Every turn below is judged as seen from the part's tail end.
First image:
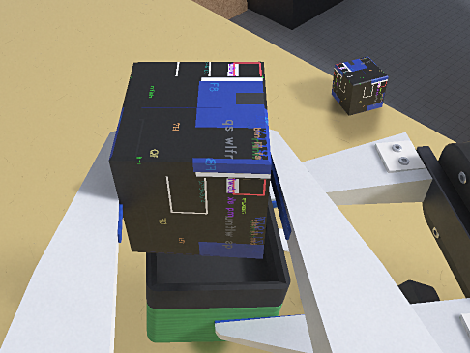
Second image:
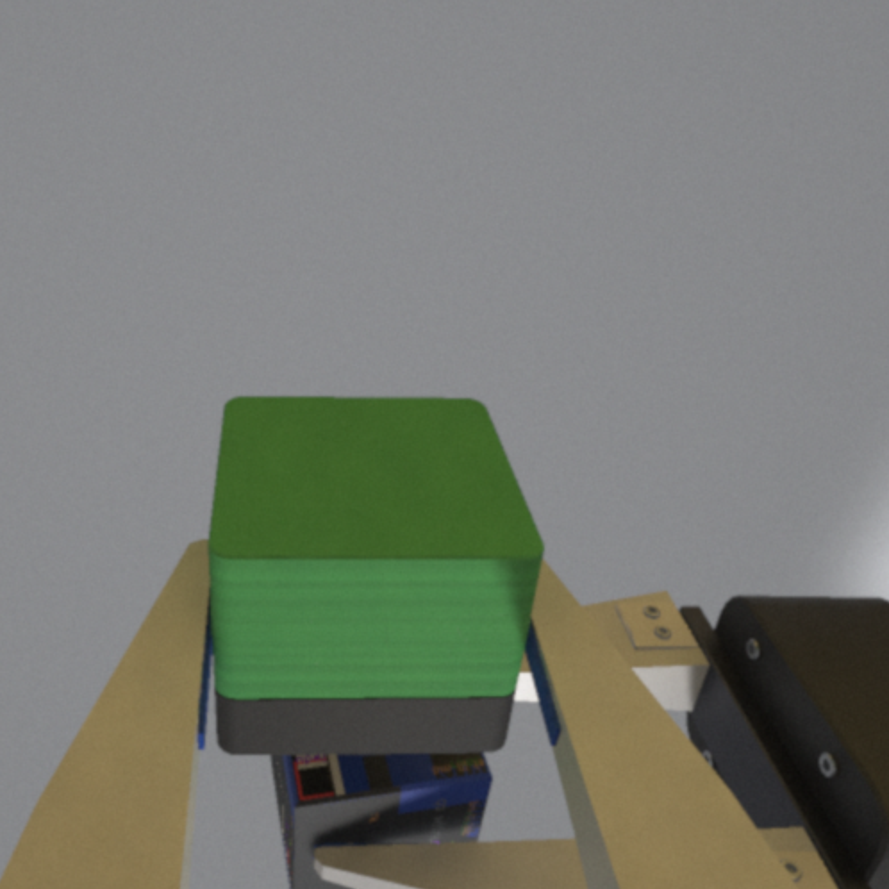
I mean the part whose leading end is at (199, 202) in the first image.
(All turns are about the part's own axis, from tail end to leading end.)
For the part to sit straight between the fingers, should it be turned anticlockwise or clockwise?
anticlockwise
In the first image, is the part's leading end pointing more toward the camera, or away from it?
away
